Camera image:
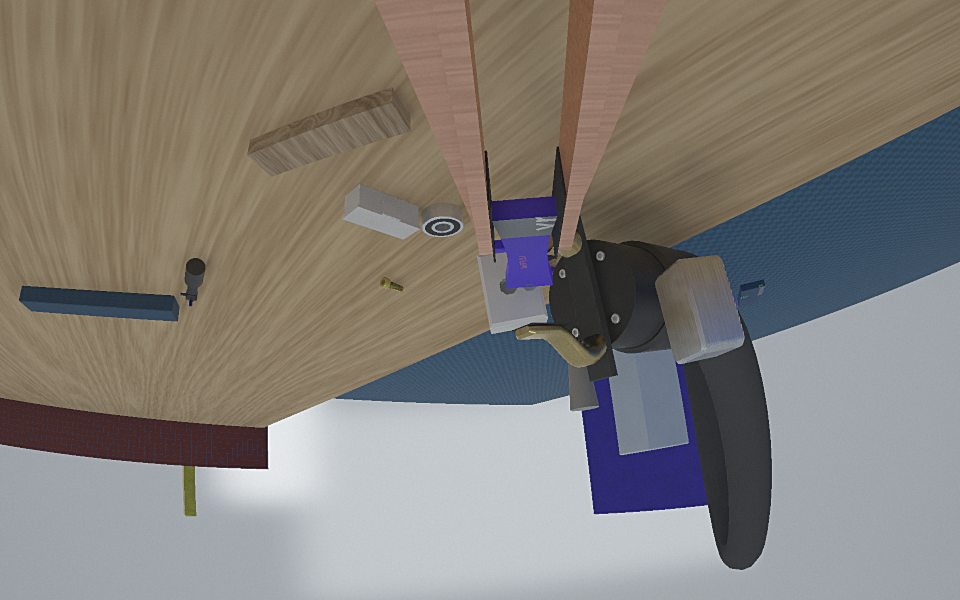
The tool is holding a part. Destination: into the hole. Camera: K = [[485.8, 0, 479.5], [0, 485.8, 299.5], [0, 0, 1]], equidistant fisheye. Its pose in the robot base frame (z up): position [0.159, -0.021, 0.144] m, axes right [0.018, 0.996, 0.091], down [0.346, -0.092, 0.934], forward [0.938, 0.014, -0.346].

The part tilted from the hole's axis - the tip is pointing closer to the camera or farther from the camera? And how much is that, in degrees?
Closer, 3°
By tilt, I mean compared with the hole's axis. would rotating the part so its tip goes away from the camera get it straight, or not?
yes
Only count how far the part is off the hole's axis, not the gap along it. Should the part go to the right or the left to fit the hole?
It should go to the left.
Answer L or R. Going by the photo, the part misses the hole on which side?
R
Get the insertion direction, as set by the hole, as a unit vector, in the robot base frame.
[0.99, 0.06, -0.11]
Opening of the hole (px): (508, 285)
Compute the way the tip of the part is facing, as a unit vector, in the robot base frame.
[0.99, 0.11, -0.05]
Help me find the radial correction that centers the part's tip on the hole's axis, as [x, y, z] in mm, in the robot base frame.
[0.6, -9.1, -0.3]
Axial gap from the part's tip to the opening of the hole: 0.4 mm
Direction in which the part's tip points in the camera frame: [0.12, 0.29, 0.95]
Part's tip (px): (529, 283)
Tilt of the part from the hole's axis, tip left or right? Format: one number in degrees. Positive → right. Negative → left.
3
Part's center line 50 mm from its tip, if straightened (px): (533, 243)
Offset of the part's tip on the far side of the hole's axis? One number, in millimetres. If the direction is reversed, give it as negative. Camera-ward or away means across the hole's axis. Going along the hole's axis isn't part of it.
0.9
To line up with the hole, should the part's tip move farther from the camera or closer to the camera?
Closer
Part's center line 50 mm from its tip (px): (525, 236)
